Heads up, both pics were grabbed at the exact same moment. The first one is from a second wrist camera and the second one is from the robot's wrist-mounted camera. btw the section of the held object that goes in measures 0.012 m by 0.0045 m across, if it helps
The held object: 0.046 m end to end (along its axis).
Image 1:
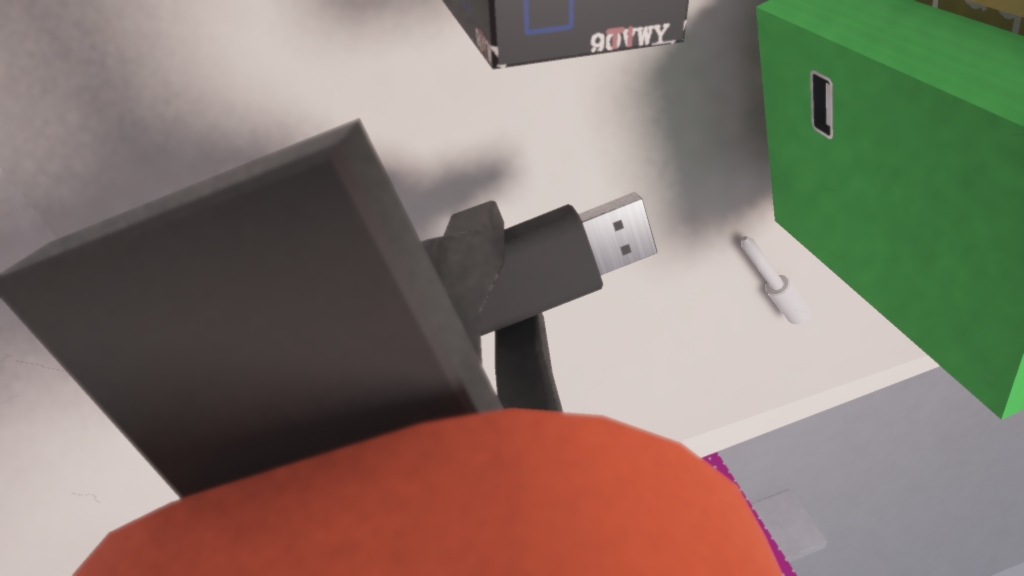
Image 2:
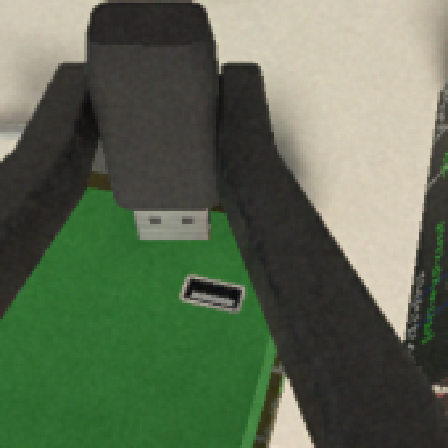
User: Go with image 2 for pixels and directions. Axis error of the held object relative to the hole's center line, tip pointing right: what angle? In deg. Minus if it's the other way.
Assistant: -4

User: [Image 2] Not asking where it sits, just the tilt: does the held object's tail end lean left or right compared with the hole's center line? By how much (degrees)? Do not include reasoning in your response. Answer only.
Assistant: Right, 4°

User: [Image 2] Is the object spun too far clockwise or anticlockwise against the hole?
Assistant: anticlockwise

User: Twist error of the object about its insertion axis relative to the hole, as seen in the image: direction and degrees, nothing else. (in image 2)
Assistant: counterclockwise 15°

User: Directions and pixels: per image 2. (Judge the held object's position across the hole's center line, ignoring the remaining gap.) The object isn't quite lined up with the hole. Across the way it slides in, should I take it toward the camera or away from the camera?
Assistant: away

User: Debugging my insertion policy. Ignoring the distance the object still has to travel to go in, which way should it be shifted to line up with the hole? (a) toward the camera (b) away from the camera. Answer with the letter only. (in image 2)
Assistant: b

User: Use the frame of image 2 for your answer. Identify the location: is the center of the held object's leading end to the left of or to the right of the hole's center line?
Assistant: Left

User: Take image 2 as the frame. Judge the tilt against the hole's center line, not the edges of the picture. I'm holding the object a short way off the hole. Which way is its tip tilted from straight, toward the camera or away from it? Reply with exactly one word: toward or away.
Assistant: toward

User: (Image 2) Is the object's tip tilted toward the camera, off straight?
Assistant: Yes.

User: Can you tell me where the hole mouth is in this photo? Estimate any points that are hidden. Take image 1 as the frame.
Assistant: [821, 105]

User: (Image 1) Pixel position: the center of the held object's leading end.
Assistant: [646, 222]

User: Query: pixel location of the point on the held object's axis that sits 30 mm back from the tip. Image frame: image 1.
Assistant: [500, 280]

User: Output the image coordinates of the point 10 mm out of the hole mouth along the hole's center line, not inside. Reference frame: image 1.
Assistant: [776, 127]

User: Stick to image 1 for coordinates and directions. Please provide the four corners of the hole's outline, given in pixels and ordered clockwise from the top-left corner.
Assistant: [812, 72], [830, 81], [830, 136], [814, 126]

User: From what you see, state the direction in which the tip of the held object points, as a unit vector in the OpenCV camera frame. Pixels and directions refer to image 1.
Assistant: [0.93, -0.37, -0.04]

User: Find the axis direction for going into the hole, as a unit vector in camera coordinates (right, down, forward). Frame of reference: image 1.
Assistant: [0.90, -0.44, -0.02]

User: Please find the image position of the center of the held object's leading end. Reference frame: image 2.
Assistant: [175, 229]

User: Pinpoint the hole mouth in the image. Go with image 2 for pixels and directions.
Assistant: [212, 293]

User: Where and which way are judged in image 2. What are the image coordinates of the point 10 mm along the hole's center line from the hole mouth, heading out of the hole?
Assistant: [208, 272]

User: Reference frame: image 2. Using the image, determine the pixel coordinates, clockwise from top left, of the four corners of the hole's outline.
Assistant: [189, 277], [243, 289], [237, 310], [182, 298]

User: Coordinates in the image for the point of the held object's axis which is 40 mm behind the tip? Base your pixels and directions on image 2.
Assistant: [151, 55]

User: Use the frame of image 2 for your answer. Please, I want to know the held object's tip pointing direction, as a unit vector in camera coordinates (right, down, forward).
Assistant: [-0.01, 0.66, 0.75]

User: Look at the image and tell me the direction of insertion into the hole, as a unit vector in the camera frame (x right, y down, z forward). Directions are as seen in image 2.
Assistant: [0.05, 0.62, 0.78]

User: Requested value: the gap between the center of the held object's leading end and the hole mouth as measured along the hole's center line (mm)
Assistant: 44 mm

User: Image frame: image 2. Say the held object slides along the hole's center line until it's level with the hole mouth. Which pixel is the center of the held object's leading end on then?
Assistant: [203, 334]

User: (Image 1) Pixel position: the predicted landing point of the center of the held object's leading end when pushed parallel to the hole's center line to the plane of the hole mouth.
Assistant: [855, 121]

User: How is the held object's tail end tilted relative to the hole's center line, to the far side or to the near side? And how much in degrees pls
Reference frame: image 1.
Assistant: Far side, 1°
